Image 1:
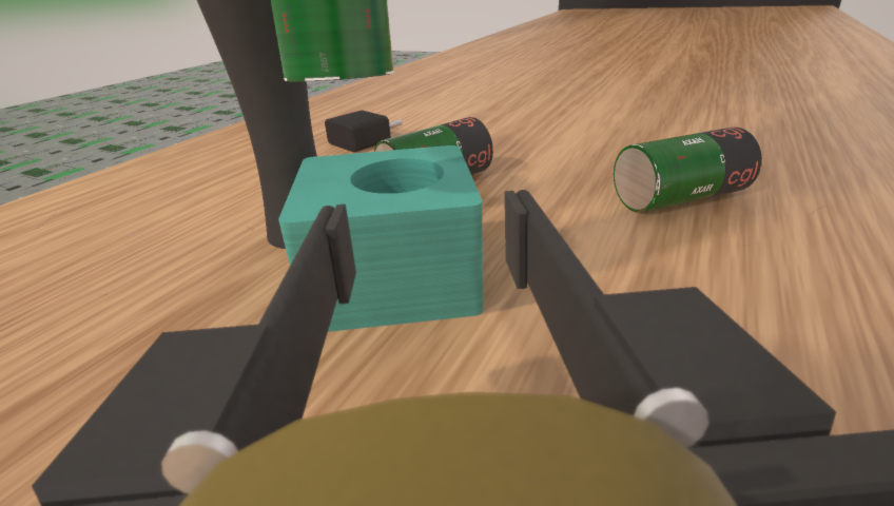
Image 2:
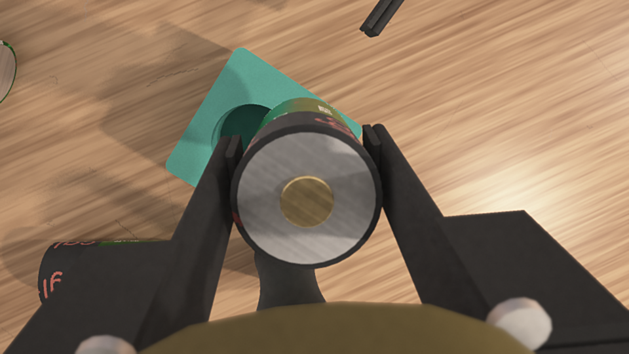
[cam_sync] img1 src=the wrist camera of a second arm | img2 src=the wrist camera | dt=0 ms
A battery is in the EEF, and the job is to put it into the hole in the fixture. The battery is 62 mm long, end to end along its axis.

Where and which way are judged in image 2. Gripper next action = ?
Tilt the battery's rear end 4° to the right and 6° toward the top of the picture, pivoting on its tip. Shift the battery 19.2 mm to the left and 3.4 mm toward the bottom of the picture. Then slide it straight in.

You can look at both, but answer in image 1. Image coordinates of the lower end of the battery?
(340, 77)

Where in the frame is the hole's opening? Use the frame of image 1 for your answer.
(397, 174)

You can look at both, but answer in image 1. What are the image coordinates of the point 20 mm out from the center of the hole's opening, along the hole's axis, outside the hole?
(391, 121)

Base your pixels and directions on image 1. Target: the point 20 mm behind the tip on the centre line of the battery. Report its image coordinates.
(330, 4)

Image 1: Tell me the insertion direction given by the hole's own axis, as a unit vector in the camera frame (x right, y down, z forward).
[0.05, 0.86, 0.50]

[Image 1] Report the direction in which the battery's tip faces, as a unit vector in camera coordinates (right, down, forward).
[0.06, 0.92, 0.39]

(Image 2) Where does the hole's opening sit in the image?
(252, 144)

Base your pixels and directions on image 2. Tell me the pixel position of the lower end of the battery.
(303, 144)

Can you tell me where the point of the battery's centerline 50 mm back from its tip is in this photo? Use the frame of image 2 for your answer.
(306, 186)

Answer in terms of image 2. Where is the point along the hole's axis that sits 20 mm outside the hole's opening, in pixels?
(250, 149)

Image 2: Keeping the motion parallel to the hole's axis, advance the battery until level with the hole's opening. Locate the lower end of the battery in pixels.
(296, 136)

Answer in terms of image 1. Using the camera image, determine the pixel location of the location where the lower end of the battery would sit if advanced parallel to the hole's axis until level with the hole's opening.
(357, 192)

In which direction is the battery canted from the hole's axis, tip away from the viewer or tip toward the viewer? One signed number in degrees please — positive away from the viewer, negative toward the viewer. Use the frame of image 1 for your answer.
-7

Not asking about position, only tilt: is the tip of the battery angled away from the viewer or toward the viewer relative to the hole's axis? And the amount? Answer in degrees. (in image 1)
Toward, 7°
